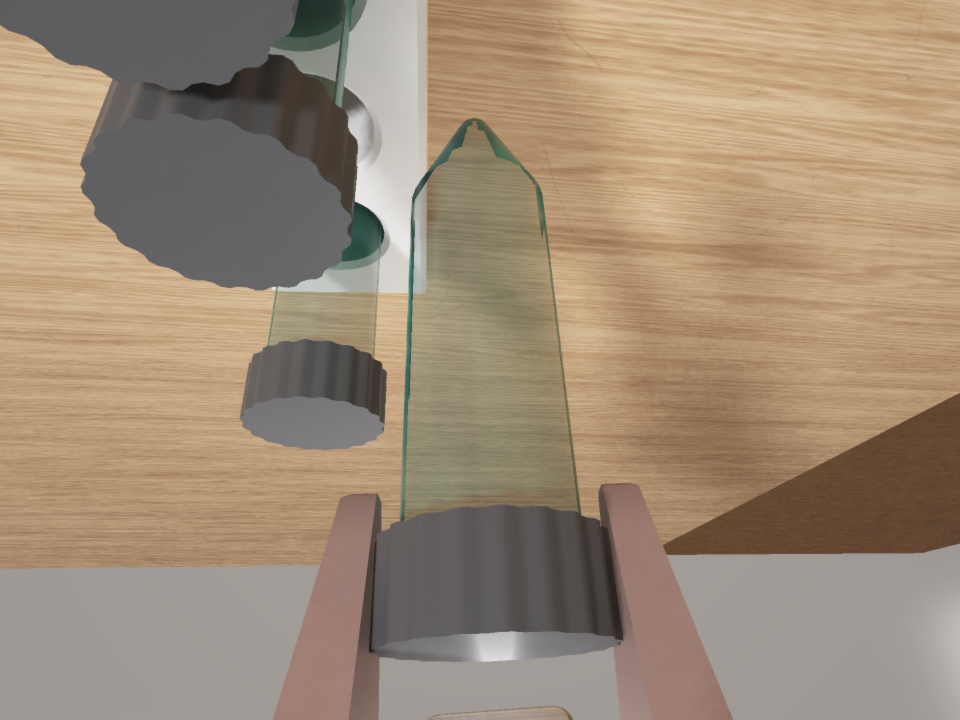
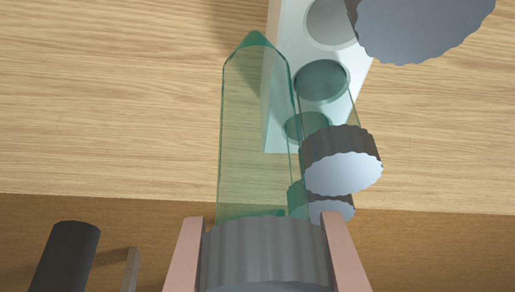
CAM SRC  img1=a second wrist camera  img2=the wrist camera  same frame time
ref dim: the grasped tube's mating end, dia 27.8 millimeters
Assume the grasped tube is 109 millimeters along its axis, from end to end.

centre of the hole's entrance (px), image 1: [312, 132]
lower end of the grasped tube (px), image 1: [474, 131]
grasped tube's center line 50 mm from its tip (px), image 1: [481, 304]
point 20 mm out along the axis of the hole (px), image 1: [304, 194]
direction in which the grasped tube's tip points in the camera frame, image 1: [-0.03, -0.85, 0.52]
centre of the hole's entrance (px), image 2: [338, 20]
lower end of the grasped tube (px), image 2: [254, 36]
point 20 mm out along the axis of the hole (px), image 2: [347, 45]
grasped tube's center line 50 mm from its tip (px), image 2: [258, 120]
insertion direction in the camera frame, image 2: [-0.03, -0.78, 0.62]
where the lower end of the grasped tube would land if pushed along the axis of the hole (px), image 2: [254, 30]
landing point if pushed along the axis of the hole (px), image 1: [473, 114]
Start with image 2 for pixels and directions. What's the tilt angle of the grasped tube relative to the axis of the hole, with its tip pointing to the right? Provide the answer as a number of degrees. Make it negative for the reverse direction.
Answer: 1
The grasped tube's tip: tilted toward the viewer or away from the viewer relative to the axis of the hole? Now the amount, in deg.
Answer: toward, 3°
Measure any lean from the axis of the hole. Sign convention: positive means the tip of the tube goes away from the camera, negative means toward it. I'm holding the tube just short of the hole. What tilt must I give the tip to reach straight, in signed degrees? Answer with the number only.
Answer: 3
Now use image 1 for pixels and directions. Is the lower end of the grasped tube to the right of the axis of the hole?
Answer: yes
